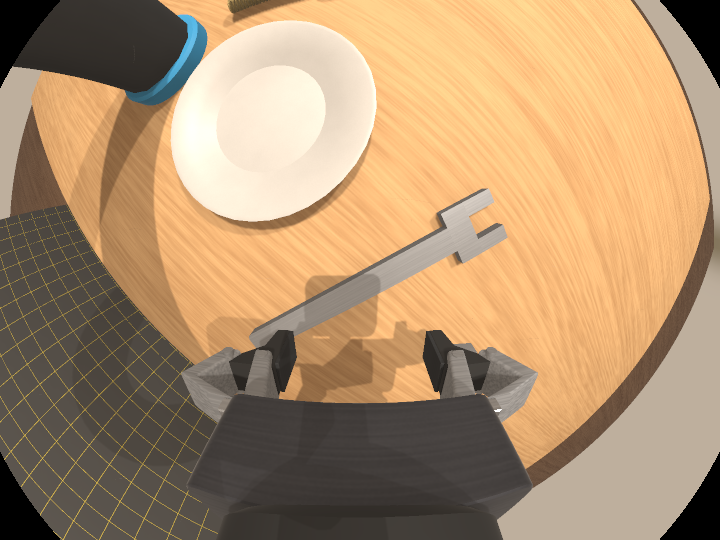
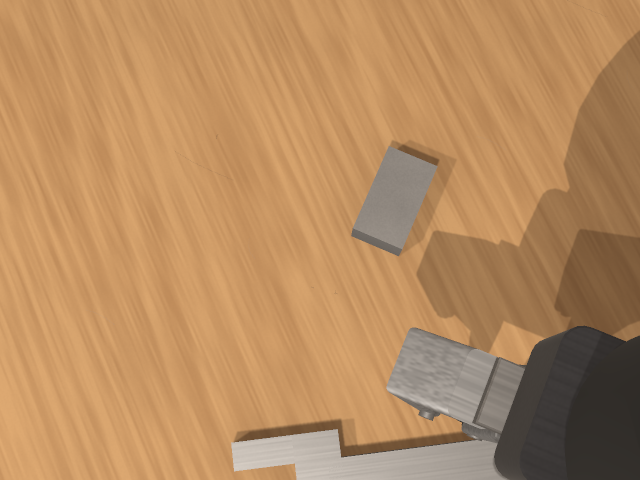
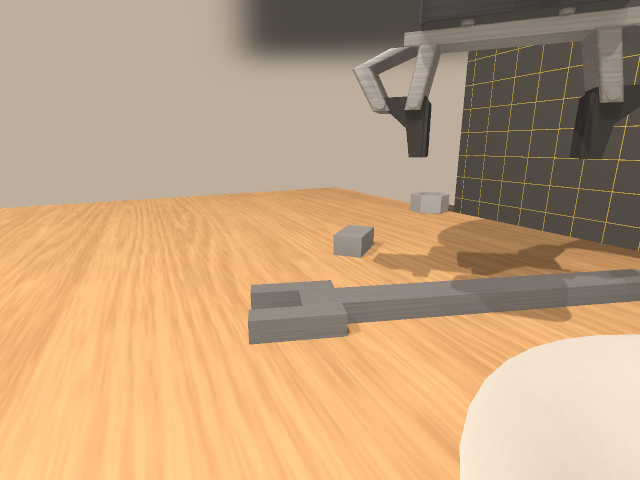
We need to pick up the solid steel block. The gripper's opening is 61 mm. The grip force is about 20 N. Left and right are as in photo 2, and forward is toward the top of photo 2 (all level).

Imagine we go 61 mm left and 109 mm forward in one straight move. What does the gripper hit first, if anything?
Nothing
